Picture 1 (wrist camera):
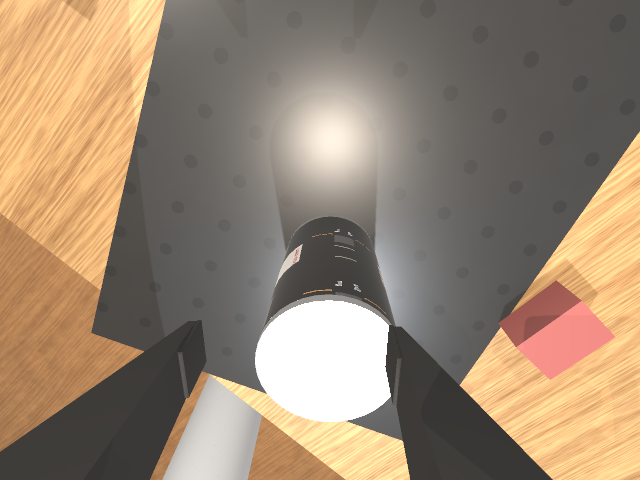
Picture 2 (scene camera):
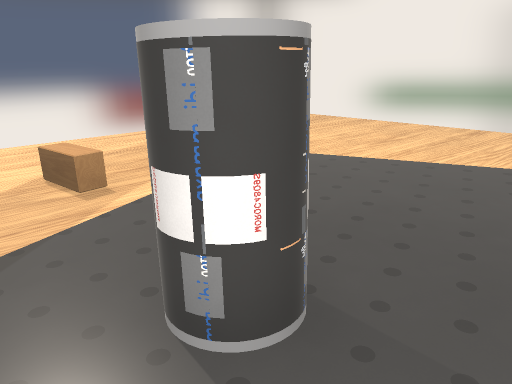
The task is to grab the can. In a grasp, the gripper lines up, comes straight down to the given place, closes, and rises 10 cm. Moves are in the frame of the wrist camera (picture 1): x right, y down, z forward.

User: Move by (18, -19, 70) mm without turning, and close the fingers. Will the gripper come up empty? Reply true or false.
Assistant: true
